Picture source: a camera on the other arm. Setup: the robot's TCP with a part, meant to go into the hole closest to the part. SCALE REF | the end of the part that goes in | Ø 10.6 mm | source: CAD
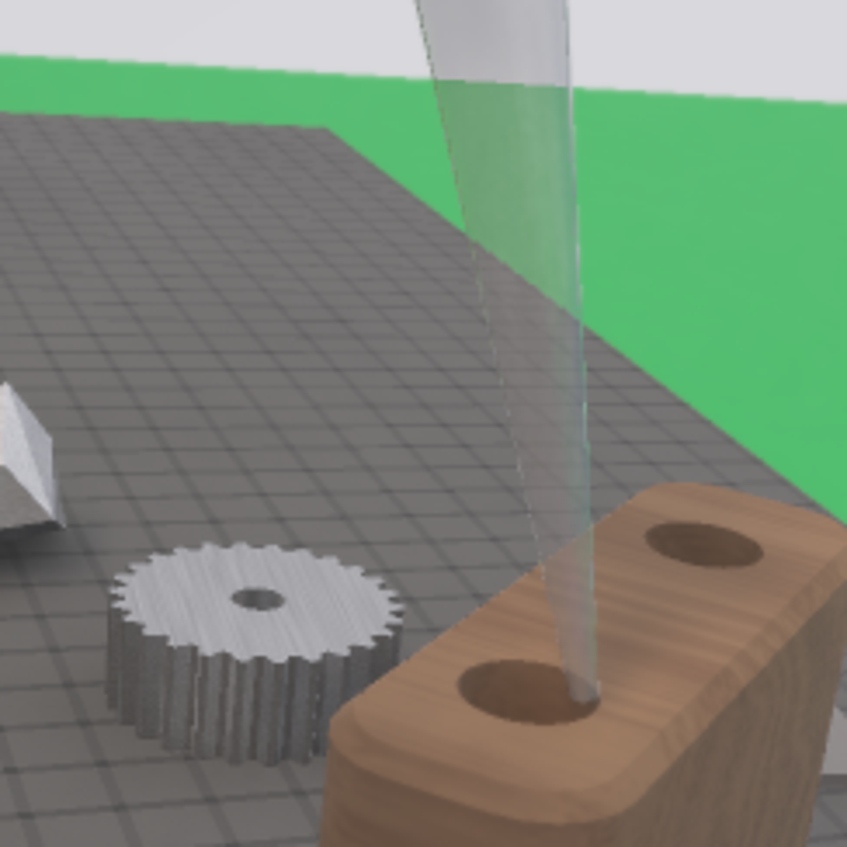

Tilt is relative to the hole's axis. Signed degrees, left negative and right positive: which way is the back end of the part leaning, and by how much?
-14.4°
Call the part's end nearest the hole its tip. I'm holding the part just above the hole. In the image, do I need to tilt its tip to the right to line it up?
No
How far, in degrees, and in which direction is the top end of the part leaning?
14.4° to the left
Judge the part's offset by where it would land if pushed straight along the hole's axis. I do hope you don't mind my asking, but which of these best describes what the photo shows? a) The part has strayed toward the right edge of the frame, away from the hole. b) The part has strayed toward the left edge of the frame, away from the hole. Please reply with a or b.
a
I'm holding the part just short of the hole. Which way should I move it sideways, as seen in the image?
Left.
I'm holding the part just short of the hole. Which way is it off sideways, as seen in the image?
Right.
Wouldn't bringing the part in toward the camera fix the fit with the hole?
No
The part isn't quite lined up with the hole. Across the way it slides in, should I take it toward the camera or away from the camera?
away
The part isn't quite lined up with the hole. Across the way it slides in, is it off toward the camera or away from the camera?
toward
